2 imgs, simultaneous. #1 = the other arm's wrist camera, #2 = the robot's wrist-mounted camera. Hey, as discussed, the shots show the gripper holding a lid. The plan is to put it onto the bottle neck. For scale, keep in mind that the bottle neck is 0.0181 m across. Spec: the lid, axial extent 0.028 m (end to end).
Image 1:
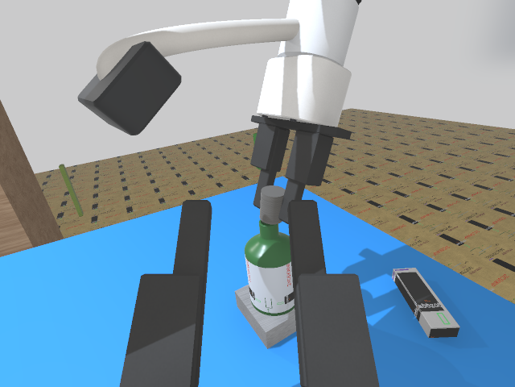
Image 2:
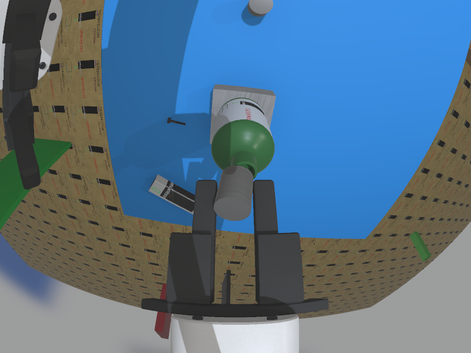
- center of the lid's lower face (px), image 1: (271, 217)
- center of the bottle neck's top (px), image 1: (268, 221)
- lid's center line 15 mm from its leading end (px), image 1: (272, 203)
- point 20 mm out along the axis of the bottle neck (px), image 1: (266, 202)
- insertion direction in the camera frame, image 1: [0.10, 0.90, 0.43]
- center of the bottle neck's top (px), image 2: (244, 172)
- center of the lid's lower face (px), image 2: (237, 177)
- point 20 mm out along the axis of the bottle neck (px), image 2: (245, 192)
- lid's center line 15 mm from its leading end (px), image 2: (234, 194)
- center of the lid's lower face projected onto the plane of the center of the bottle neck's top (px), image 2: (237, 172)
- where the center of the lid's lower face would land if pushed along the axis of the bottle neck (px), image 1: (271, 223)

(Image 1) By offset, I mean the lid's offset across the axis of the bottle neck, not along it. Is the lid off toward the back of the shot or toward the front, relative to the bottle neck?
Toward the front

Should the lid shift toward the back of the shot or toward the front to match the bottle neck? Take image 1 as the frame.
Toward the back

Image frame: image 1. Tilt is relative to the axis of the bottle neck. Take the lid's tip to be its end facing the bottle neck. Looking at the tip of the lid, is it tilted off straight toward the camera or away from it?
Away

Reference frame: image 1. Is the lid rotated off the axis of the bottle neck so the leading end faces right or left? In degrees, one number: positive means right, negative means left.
-7

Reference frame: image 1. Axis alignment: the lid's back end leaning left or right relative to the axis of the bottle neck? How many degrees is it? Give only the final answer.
7° right
